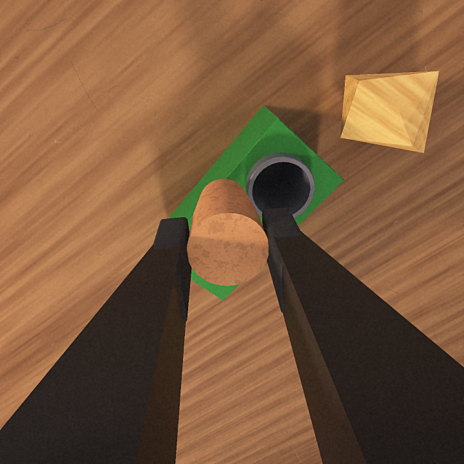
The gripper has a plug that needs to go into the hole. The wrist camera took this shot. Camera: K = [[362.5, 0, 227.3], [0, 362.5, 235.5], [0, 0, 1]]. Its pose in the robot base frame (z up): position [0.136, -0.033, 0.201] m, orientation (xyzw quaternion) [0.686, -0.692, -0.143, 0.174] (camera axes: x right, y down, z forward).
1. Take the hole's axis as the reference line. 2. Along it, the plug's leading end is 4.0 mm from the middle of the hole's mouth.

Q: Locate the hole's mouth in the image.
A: x=281, y=190
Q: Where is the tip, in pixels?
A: x=223, y=201
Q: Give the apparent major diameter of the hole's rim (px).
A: 59
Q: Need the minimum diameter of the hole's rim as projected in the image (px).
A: 54
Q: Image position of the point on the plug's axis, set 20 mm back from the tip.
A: x=225, y=220
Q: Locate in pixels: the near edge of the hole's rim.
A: x=273, y=163
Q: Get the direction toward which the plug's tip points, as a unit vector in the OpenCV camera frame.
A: [-0.04, -0.44, 0.90]
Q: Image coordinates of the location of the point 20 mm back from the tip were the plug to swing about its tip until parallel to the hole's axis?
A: x=225, y=220
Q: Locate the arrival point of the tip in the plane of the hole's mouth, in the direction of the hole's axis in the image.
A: x=223, y=198
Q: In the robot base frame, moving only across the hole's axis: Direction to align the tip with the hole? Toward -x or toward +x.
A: +x
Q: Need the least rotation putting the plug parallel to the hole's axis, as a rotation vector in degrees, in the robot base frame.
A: [0, 0, 0]
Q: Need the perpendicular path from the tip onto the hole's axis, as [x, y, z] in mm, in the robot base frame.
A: [3.2, -24.9, 0.0]
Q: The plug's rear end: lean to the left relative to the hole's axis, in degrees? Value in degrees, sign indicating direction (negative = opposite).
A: 0
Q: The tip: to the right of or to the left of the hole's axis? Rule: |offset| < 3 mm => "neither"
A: Left
